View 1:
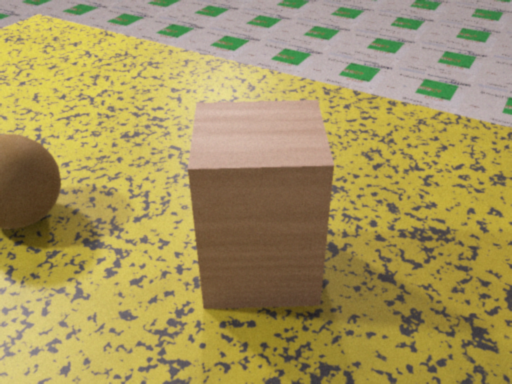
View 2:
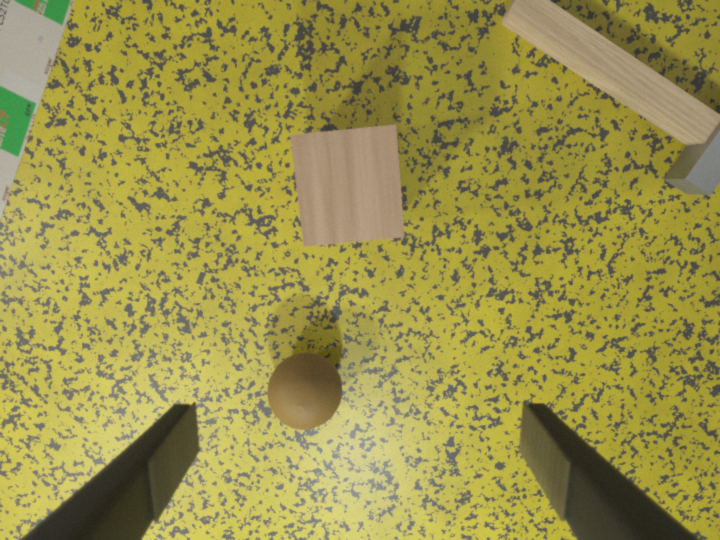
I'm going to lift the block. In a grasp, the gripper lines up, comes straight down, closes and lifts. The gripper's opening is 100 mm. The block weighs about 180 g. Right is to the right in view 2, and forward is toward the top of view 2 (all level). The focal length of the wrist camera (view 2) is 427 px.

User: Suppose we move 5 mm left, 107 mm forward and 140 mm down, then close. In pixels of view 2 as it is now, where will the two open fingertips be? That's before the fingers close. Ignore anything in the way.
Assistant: [264, 125] and [436, 125]

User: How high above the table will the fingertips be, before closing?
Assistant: 63 mm

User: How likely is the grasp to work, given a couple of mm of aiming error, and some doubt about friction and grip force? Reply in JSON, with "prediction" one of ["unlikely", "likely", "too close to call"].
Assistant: {"prediction": "too close to call"}

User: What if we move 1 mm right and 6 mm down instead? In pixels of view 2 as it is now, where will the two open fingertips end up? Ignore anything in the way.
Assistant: [209, 416] and [518, 416]

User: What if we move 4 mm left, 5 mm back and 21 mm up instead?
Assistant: [156, 489] and [535, 488]

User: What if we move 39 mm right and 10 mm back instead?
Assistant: [323, 455] and [640, 455]

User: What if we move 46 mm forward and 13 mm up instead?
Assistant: [166, 294] and [551, 294]

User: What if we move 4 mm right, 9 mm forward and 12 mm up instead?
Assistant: [194, 422] and [553, 422]

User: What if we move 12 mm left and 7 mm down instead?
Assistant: [169, 414] and [475, 413]

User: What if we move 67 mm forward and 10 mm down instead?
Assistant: [193, 205] and [525, 204]

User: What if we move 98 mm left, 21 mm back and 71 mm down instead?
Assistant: [53, 384] and [260, 383]
